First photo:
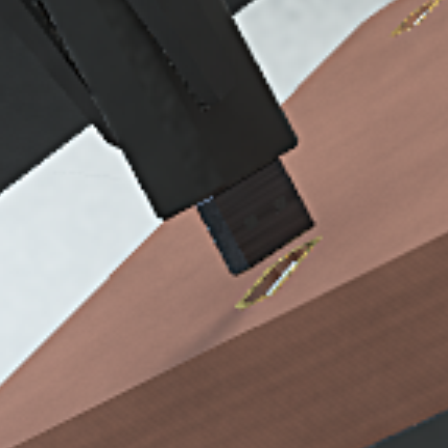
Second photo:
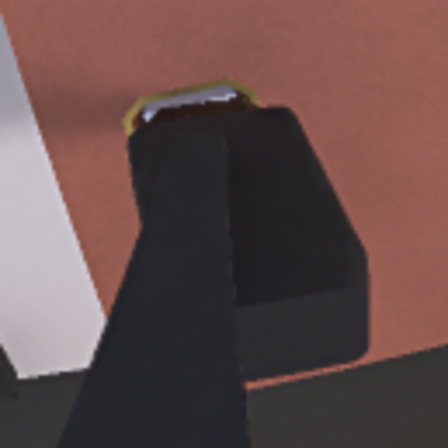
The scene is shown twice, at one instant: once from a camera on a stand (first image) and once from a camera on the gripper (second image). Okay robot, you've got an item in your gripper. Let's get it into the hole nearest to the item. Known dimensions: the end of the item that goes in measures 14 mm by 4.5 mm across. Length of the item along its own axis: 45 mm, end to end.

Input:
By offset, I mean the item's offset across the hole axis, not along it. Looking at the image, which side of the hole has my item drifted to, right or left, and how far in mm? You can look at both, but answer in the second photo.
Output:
Right, 1.3 mm
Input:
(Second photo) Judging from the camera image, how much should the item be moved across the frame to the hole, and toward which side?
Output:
1.3 mm toward the left
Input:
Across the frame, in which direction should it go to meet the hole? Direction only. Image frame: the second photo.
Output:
left
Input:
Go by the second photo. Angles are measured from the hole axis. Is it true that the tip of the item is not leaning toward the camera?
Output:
Yes
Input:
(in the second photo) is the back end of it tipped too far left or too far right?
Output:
right
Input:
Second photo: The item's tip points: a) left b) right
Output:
a
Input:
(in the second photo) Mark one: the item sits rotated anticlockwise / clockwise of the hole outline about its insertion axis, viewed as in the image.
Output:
clockwise
